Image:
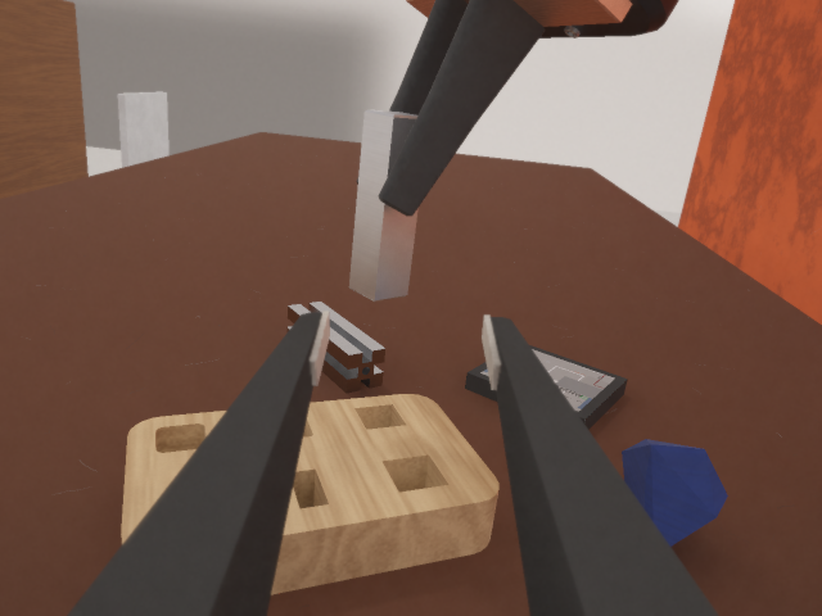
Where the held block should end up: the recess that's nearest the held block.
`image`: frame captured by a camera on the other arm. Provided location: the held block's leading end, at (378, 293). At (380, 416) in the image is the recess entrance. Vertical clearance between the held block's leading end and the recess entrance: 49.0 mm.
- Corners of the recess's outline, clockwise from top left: (354, 408), (392, 404), (406, 425), (366, 429)
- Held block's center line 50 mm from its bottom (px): (393, 150)
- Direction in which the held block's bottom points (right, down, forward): [-0.12, 0.93, 0.34]
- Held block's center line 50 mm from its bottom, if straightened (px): (390, 150)
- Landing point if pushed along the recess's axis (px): (367, 413)

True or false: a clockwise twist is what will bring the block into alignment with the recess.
True

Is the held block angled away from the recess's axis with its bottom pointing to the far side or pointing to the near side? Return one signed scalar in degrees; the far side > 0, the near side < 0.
0

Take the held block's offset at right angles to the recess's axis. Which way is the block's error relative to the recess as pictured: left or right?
Left

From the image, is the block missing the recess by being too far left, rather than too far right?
Yes

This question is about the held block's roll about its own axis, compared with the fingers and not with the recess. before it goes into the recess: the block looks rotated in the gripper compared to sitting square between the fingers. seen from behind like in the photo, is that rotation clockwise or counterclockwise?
counterclockwise
